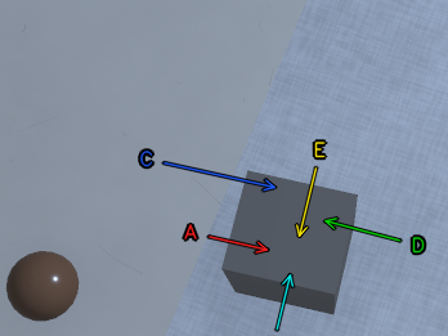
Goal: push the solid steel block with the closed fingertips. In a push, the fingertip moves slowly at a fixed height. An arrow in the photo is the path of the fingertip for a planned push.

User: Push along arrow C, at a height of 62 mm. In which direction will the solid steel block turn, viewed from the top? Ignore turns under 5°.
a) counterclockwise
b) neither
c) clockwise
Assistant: c

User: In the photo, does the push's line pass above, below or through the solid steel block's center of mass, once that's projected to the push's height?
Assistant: Above it

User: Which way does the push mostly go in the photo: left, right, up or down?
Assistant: right
